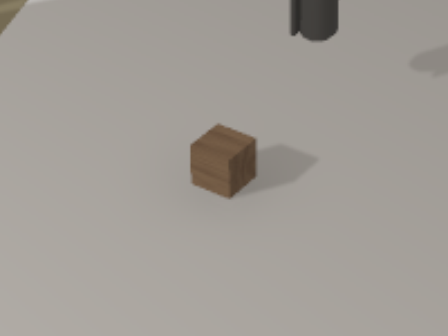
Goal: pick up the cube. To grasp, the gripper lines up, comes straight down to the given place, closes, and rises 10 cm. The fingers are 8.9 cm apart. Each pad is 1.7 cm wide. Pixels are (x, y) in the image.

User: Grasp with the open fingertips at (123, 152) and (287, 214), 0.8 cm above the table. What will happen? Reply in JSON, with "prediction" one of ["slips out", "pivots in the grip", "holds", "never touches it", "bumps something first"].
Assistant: {"prediction": "holds"}
